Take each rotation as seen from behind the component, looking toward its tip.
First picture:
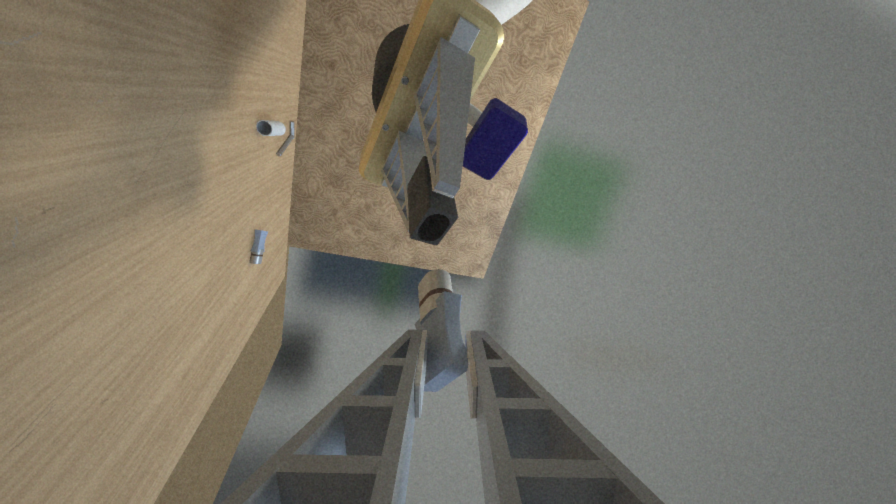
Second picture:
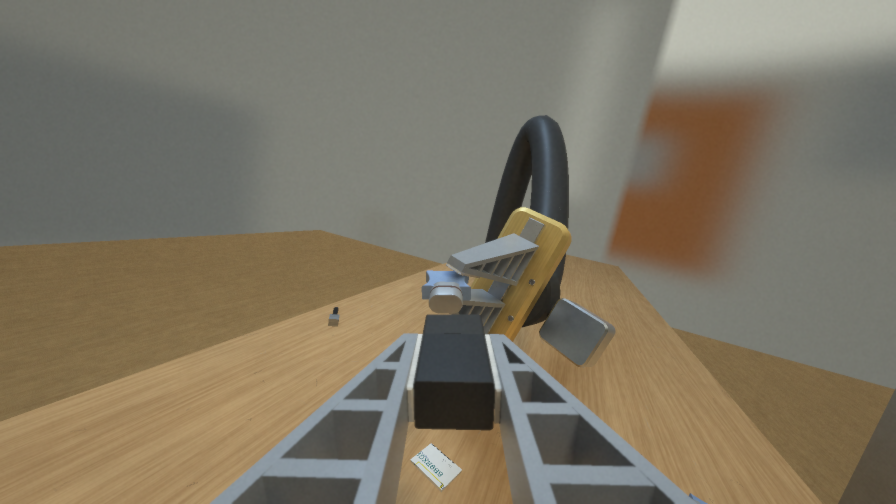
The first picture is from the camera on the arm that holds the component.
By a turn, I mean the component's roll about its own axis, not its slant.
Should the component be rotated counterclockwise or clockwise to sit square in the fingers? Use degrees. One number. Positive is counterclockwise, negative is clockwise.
28
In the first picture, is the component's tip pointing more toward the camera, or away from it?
Away
